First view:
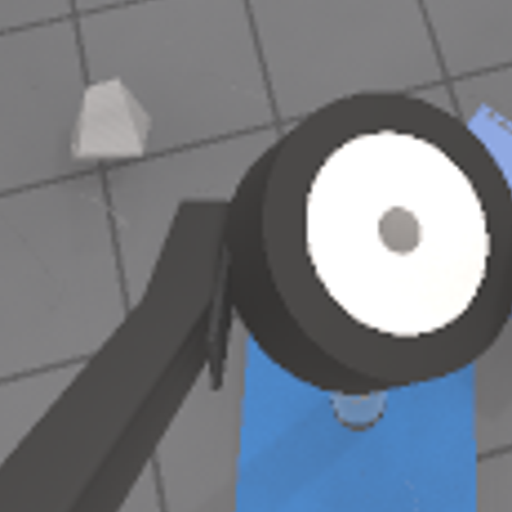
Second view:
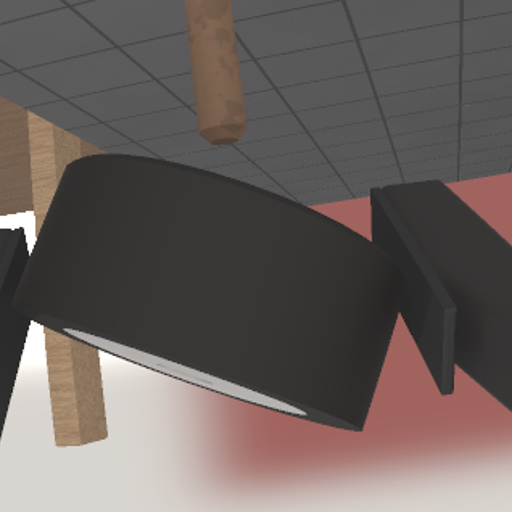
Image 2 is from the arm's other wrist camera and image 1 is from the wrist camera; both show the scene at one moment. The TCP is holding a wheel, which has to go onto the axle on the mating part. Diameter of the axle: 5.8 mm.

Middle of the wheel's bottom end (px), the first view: [349, 255]
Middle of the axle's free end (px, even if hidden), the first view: [350, 274]
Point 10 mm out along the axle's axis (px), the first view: [349, 256]
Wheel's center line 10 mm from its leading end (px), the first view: [377, 241]
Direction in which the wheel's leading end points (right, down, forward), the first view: [-0.43, 0.34, 0.83]
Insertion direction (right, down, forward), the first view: [0.00, 0.46, 0.89]
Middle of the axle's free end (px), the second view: [224, 141]
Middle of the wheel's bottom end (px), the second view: [234, 230]
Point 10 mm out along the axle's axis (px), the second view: [234, 224]
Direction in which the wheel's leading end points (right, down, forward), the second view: [0.32, -0.90, 0.28]
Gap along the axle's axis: 10.7 mm
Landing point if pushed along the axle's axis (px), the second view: [224, 141]
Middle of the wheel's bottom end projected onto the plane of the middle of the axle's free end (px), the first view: [350, 275]
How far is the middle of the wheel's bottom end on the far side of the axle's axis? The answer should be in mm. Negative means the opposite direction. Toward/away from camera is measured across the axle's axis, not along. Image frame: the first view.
-0.1
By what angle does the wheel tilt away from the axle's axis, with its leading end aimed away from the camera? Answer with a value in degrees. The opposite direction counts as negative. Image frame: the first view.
+6.9
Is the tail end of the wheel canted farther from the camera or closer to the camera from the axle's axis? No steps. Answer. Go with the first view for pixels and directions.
Closer
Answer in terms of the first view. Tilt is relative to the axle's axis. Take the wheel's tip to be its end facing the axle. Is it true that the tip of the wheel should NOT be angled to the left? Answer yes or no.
yes
